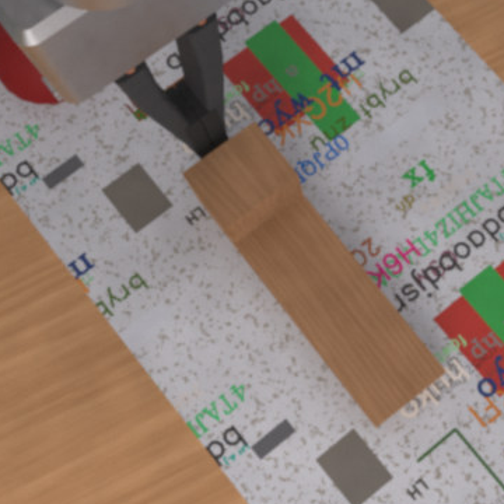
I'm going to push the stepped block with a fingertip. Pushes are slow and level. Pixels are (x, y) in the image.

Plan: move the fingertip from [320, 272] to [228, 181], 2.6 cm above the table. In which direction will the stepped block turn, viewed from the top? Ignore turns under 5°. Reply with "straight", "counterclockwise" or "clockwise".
straight
